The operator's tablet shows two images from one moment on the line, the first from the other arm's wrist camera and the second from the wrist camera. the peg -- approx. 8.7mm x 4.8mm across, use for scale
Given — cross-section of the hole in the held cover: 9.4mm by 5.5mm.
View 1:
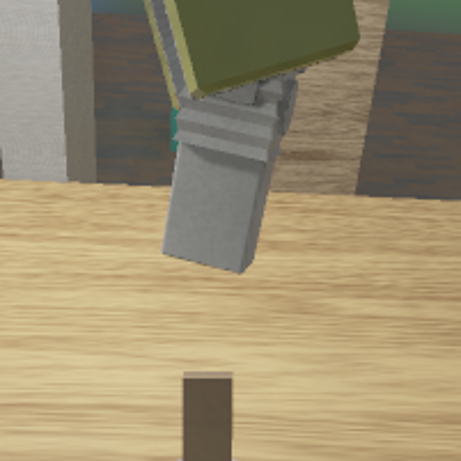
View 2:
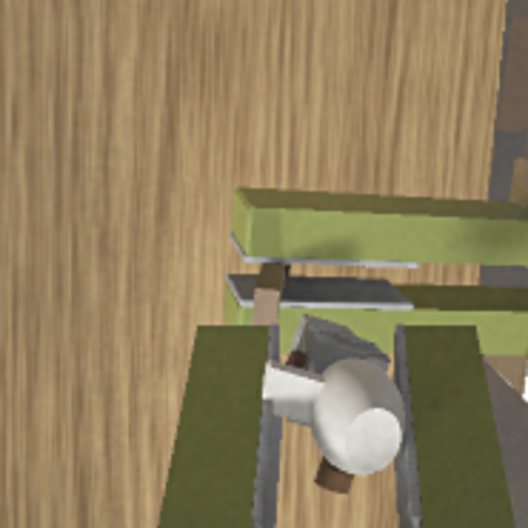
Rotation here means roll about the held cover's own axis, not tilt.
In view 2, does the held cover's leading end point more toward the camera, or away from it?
Away
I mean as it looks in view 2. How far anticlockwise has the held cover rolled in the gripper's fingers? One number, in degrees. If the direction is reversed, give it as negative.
-18
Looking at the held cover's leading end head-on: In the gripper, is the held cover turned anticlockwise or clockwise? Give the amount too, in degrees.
18° anticlockwise
